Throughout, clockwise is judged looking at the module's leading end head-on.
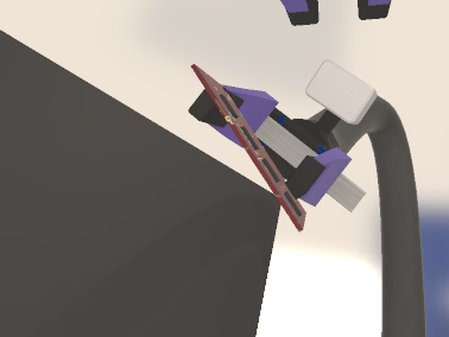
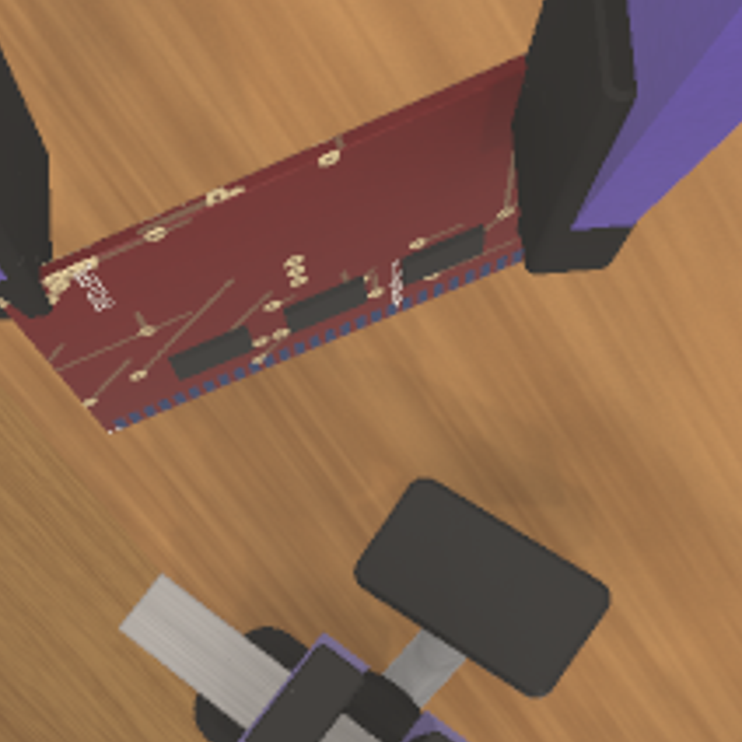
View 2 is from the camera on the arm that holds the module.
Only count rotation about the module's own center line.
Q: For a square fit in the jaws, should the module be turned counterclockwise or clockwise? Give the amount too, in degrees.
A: 17.8° counterclockwise
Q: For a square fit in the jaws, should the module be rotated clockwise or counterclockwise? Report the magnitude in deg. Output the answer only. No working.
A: 17.8° counterclockwise
